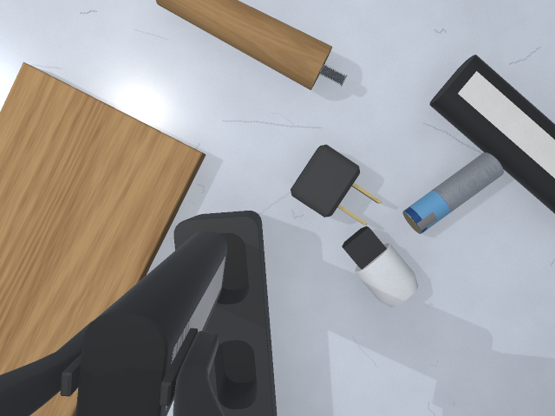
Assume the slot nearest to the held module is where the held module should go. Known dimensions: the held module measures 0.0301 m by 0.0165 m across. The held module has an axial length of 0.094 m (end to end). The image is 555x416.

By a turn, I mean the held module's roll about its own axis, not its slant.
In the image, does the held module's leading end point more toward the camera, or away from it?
away
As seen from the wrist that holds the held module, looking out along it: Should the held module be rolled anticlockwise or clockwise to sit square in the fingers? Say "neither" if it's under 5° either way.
neither
